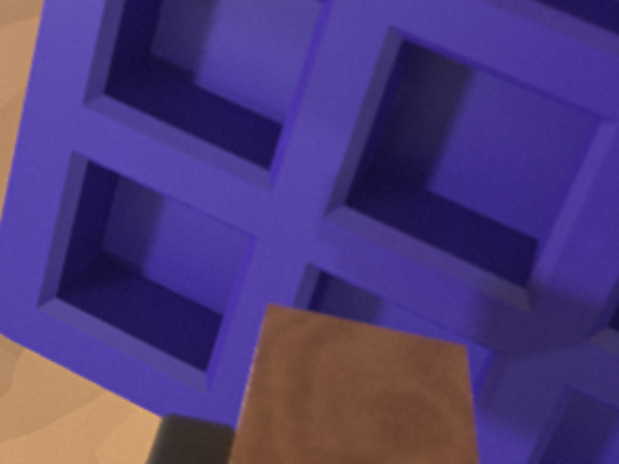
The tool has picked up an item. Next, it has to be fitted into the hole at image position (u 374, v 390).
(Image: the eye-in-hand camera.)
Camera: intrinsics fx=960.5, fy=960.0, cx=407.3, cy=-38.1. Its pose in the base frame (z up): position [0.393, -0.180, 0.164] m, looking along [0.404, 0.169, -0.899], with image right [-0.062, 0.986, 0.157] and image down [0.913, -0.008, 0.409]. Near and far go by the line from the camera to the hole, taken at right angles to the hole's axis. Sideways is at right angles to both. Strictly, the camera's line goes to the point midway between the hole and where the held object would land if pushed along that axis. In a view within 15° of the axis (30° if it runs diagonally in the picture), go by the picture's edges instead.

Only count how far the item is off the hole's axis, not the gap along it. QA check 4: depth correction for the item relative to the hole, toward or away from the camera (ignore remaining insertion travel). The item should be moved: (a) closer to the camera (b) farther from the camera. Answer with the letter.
b

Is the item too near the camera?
Yes

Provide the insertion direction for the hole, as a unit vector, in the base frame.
[0.11, 0.43, -0.90]

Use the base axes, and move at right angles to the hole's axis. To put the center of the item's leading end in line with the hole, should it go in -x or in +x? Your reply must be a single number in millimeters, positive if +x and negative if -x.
19

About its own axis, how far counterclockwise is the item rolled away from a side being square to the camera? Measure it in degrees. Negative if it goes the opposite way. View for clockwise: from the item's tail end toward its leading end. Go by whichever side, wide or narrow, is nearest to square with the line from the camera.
-9

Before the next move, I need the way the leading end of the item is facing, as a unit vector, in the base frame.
[0.19, 0.16, -0.97]

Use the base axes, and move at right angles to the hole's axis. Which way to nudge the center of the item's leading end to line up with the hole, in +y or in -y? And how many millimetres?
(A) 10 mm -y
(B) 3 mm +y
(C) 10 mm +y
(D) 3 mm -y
D

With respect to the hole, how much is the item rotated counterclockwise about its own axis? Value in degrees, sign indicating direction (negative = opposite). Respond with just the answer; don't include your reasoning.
5

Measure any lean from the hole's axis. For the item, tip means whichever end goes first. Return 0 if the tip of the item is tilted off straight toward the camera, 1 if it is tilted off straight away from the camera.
1

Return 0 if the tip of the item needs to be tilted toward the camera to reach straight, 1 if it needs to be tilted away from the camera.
0

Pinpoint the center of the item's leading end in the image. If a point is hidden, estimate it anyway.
(344,406)

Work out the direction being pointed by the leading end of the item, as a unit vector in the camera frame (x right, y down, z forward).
[-0.01, -0.23, 0.97]

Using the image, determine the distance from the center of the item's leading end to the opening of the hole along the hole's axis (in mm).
24

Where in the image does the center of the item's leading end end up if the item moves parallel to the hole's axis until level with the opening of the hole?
(401,287)

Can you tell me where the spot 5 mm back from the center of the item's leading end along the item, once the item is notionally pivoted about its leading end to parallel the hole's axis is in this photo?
(330,436)
